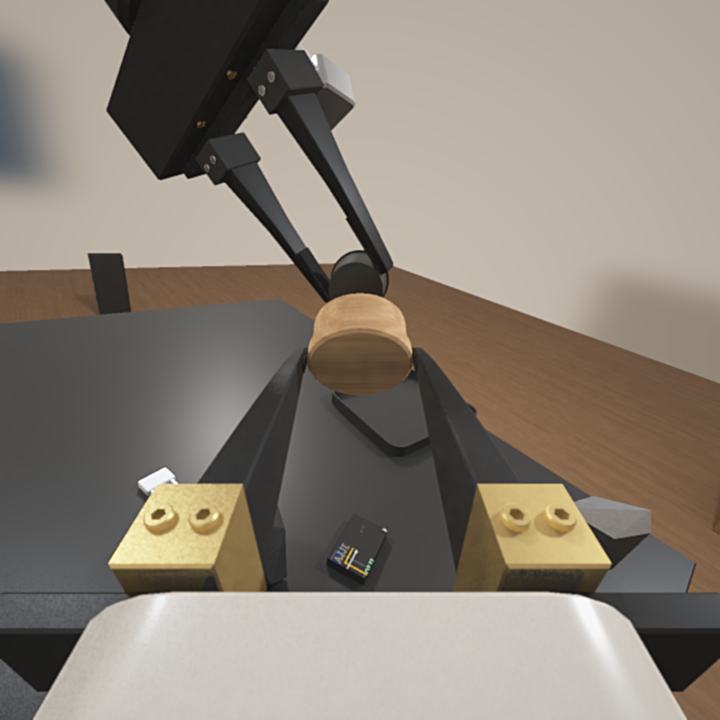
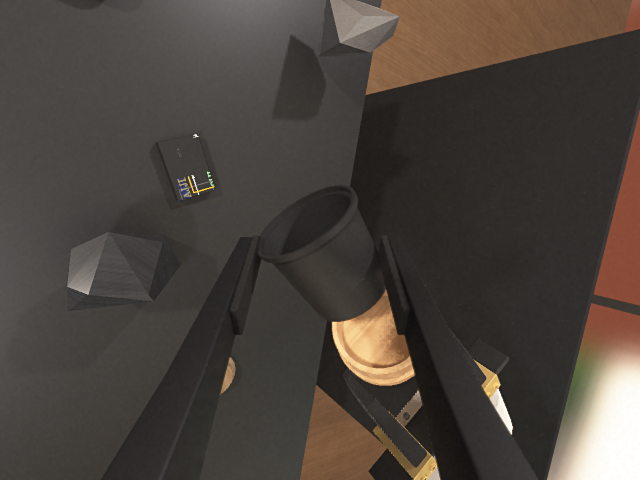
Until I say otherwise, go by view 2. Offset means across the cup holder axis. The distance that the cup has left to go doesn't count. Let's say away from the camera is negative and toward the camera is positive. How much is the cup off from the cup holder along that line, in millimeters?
-4.8 mm
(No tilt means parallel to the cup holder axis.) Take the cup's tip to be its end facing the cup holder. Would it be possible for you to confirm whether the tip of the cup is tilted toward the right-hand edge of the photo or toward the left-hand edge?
It is tilted toward the right-hand edge.
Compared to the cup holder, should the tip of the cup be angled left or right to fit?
Left.
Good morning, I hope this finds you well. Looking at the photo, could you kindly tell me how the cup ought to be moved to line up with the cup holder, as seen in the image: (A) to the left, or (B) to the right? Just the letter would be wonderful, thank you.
B
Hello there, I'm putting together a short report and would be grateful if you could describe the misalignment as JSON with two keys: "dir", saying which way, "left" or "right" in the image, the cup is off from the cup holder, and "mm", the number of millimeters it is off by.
{"dir": "left", "mm": 5.0}
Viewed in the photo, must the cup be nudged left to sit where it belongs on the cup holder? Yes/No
No
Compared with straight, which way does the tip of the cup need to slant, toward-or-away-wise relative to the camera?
Away from the camera
